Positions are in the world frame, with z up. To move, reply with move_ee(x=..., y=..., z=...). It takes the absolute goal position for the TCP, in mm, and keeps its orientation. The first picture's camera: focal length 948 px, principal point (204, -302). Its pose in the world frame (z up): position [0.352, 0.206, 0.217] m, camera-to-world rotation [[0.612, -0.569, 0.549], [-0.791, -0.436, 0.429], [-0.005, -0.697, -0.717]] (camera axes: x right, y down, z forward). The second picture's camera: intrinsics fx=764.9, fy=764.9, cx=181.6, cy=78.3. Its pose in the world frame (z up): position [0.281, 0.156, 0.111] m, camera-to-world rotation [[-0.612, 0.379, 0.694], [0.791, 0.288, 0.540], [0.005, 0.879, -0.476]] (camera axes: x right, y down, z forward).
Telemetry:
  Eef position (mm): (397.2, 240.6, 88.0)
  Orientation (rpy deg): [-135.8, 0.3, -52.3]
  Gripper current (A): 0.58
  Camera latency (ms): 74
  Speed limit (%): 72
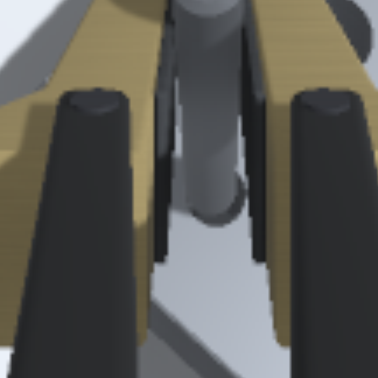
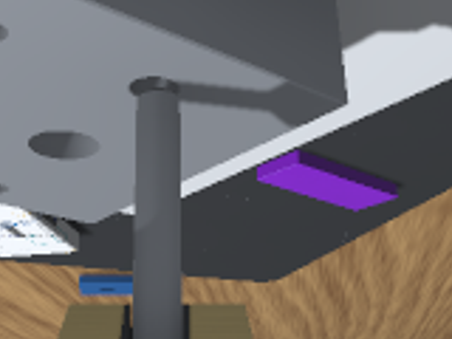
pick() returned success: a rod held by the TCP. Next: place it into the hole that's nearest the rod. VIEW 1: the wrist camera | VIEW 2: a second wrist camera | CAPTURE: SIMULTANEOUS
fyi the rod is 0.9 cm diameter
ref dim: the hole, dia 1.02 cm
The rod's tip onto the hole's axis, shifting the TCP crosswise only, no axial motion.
move_ee(x=397.6, y=239.8, z=88.0)
